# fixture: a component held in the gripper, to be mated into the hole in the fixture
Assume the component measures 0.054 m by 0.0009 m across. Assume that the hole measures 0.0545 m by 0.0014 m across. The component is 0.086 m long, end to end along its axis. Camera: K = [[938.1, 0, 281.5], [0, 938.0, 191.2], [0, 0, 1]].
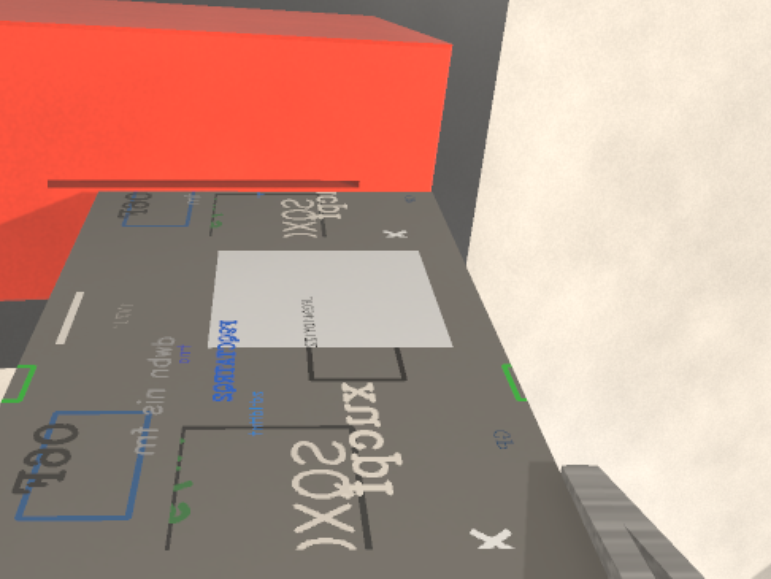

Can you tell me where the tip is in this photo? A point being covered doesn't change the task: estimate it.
[265, 193]

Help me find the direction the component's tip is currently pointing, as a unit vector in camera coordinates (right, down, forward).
[-0.02, -0.36, 0.93]

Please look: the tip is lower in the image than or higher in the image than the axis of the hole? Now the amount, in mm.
Higher, 1 mm

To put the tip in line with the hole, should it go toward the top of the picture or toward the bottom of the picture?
Down

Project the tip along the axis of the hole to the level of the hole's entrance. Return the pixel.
[248, 174]

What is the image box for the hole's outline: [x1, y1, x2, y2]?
[53, 179, 355, 188]

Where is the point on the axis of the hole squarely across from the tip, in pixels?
[226, 203]

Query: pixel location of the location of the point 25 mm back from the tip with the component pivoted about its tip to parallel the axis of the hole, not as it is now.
[316, 249]

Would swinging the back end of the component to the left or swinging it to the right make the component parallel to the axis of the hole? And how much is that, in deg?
Right, 16°

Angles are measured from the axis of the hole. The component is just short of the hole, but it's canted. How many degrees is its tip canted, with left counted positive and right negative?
-16°

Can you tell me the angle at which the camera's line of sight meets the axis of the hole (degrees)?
22°

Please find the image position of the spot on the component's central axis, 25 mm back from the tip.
[265, 259]

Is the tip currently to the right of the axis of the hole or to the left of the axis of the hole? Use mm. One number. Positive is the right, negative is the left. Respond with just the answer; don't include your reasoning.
+7

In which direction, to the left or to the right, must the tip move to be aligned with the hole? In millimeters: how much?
Left, 7 mm

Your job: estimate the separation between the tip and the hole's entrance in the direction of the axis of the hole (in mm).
11 mm

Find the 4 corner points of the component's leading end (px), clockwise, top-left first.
[107, 190], [423, 191], [423, 196], [107, 196]

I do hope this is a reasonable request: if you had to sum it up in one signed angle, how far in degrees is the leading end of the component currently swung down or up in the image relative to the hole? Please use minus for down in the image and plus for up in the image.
+2°

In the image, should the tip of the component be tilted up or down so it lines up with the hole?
down

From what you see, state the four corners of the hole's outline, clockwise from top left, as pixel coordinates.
[53, 179], [355, 180], [354, 187], [53, 188]

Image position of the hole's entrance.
[211, 184]

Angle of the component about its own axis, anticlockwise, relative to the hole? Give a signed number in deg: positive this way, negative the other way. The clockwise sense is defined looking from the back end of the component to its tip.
+6

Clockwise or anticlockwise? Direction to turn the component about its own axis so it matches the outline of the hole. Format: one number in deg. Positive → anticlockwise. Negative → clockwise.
-6
